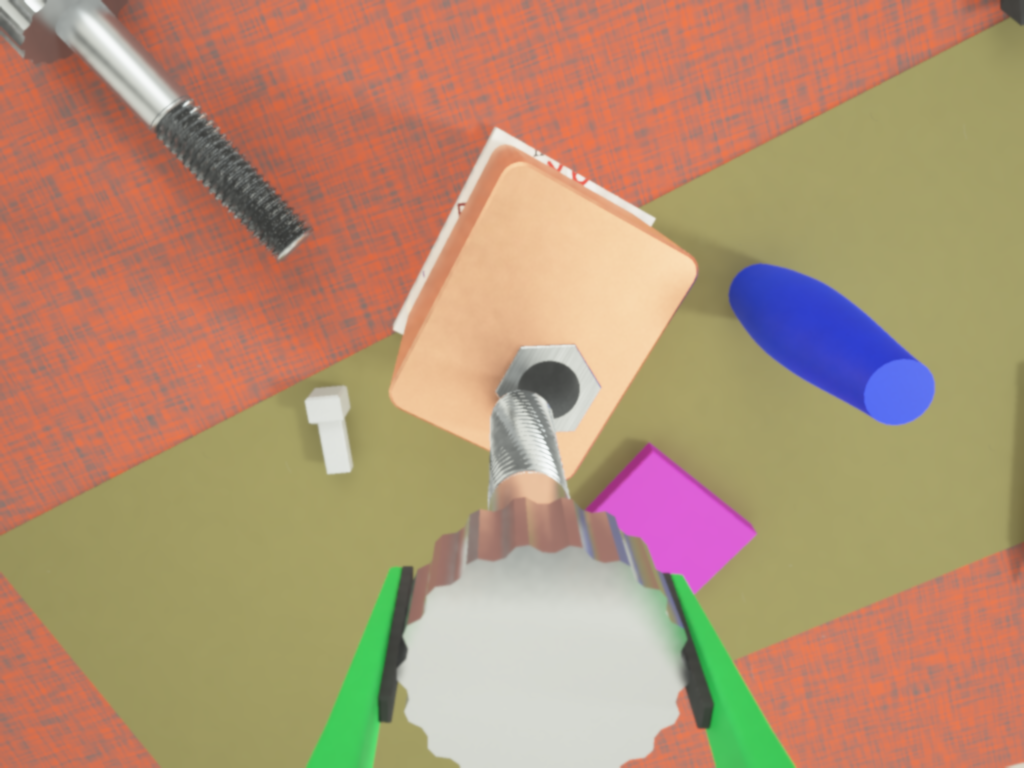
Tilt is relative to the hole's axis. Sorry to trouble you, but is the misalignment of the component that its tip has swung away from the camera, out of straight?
Yes
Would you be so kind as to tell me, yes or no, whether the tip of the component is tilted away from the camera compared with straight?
Yes
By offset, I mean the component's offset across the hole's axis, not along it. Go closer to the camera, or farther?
Closer.
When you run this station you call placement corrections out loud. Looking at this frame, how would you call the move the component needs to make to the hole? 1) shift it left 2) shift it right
2
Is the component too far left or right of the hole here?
left
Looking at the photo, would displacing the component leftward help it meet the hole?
No
